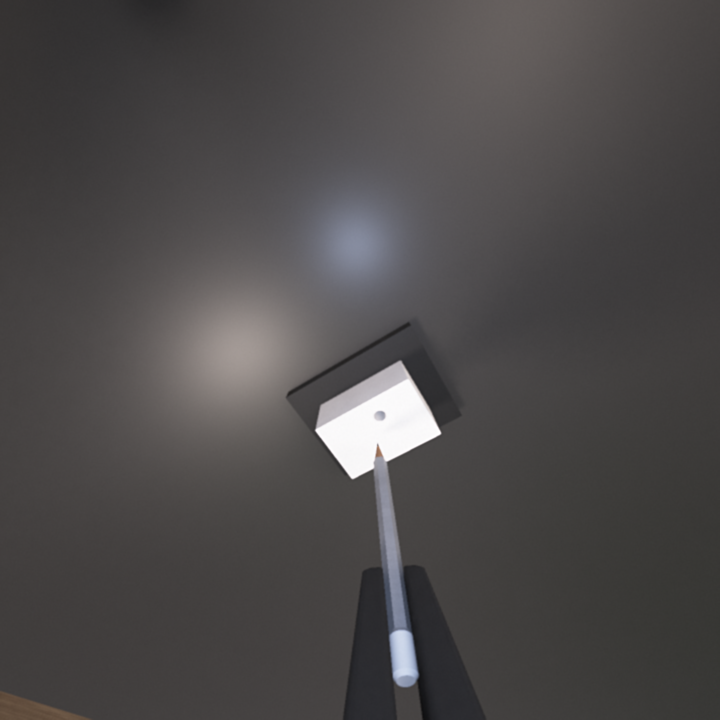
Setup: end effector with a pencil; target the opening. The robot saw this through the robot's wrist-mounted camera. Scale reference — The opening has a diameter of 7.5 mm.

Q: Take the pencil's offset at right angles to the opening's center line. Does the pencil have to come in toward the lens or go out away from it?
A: in

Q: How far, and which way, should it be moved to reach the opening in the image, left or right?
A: 3.4 mm right
